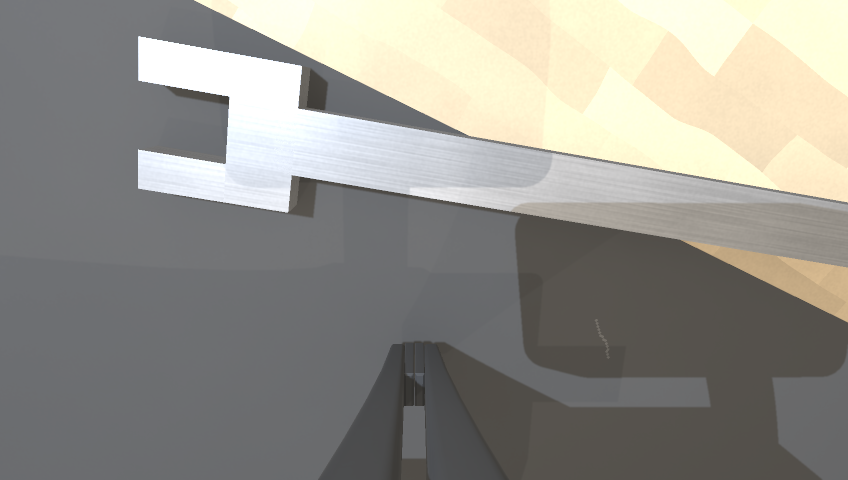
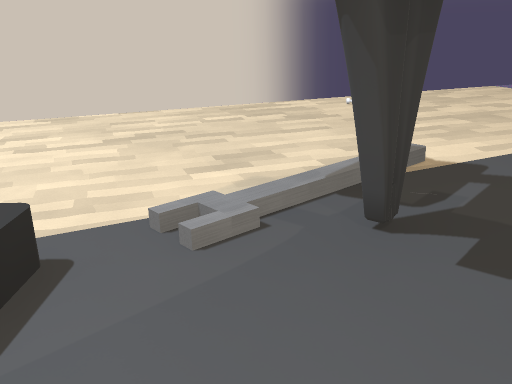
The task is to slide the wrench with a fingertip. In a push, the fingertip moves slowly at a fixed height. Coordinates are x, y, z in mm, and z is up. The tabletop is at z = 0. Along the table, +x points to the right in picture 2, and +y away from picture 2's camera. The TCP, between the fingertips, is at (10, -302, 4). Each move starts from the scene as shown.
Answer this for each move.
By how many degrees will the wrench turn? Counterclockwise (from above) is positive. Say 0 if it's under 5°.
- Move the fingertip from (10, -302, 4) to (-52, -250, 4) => -24
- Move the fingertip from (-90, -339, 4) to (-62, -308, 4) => 0
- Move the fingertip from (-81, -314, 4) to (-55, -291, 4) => 0
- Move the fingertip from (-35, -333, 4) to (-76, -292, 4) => -18
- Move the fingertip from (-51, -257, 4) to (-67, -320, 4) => 19
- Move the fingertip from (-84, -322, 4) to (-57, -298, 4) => 0
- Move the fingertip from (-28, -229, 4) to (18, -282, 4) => -31
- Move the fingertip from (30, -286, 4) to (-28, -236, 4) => 23
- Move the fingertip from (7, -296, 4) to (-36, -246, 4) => -20
